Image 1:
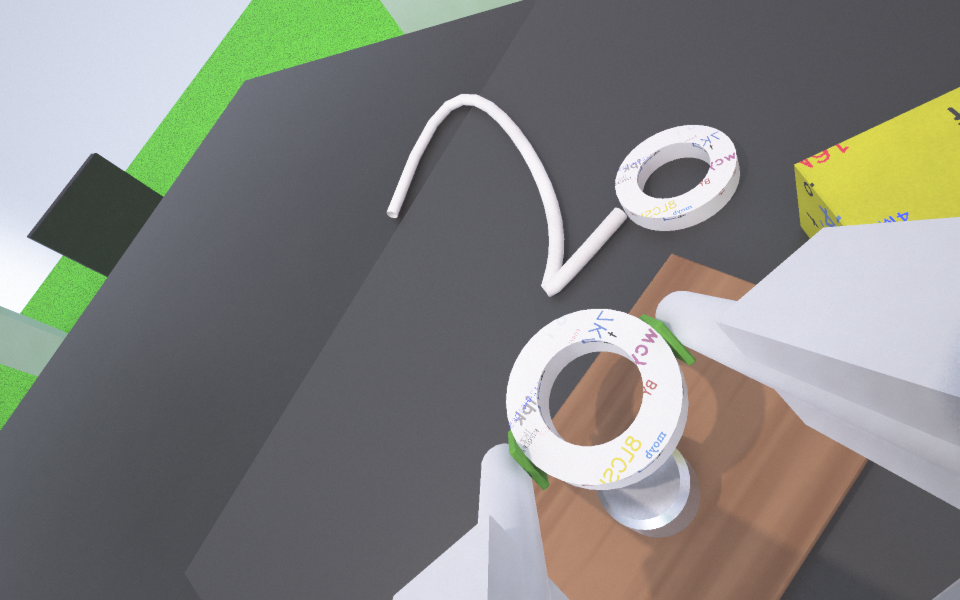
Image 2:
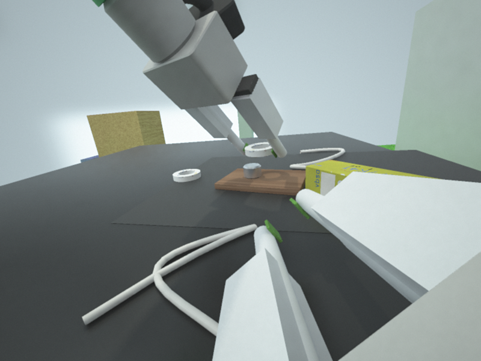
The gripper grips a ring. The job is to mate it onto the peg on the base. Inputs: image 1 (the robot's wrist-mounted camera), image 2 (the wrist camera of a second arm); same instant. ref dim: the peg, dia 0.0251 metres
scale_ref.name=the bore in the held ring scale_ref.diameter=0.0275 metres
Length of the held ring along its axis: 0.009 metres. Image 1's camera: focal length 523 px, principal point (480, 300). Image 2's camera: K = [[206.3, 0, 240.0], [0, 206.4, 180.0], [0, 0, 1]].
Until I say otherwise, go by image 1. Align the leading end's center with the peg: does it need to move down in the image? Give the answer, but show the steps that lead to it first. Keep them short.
Leading end at (597, 400), peg at (638, 477)
Gap along the axis ≈ 14.8 mm
Pushed straight on, it lands at (615, 417)
Its miss has a component of 62.2 px up in the image
Scale that way ≈ 3.65 px/mm
Offset = 62.2 / 3.65 = 17.0 mm
Answer: yes
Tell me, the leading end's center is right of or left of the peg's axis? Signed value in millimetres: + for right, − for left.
-3.7
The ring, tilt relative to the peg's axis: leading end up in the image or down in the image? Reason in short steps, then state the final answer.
Leading end at (597, 400)
10 mm back along its center line: (586, 389)
If it were straight, that would be at (584, 386)
The difference has a component of 2.9 px down in the image
At about 3.73 px/mm, that's 2.9 / 3.73 = 0.8 mm
Its tail end leans asin(0.8 / 10) = 5° that way, so its leading end points up in the image
Answer: up
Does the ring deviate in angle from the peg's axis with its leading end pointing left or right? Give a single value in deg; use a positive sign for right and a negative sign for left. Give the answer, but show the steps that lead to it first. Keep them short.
Leading end at (597, 400)
10 mm back along its center line: (586, 389)
If it were straight, that would be at (584, 386)
The difference has a component of 1.7 px right
At about 3.88 px/mm, that's 1.7 / 3.88 = 0.4 mm
Its tail end leans asin(0.4 / 10) = 2° that way, so its leading end points left
Answer: -2
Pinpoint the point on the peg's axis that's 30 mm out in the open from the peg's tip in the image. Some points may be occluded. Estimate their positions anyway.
(599, 446)
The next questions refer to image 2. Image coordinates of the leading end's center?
(261, 152)
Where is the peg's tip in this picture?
(251, 165)
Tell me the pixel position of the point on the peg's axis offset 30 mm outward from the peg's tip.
(250, 143)
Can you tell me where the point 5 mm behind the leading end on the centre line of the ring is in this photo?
(260, 148)
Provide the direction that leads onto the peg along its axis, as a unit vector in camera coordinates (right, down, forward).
[0.08, 0.95, 0.31]
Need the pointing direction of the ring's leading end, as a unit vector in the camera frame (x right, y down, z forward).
[0.14, 0.92, 0.38]
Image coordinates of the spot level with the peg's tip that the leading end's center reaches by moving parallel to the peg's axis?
(261, 162)
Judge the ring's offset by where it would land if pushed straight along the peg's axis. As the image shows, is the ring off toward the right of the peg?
Yes
